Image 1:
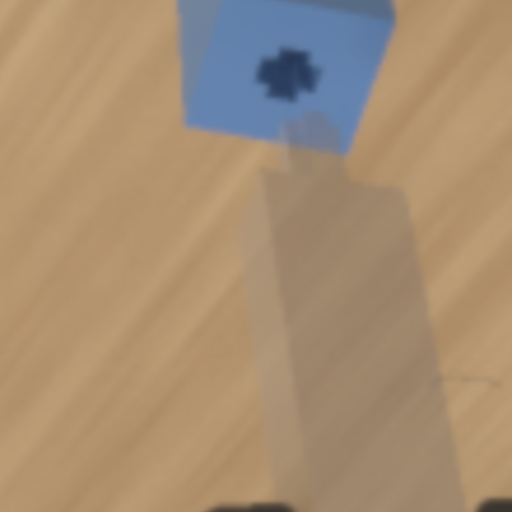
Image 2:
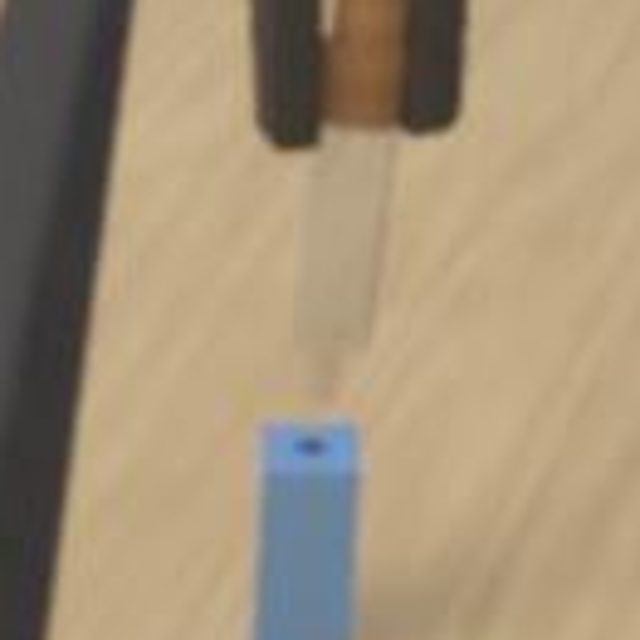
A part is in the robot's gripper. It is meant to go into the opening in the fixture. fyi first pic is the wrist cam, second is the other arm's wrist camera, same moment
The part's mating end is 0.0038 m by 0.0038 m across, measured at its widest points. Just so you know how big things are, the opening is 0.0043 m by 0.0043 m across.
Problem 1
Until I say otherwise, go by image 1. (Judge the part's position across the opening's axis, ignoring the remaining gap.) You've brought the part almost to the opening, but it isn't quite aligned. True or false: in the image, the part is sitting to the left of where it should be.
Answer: False

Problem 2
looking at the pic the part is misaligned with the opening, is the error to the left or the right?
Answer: to the right

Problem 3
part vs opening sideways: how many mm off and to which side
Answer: 0.9 mm, right

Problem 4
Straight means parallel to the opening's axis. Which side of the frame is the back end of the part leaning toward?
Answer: Right

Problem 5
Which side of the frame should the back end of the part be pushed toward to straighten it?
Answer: Left

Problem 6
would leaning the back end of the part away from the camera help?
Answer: no

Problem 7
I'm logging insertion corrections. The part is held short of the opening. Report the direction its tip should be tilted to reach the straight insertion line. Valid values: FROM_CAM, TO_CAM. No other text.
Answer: FROM_CAM

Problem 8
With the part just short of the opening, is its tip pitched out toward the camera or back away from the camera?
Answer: Out toward the camera

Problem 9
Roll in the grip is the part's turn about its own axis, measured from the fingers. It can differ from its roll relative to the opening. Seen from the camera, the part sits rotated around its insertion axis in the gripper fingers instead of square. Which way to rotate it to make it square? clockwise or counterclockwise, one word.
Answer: counterclockwise
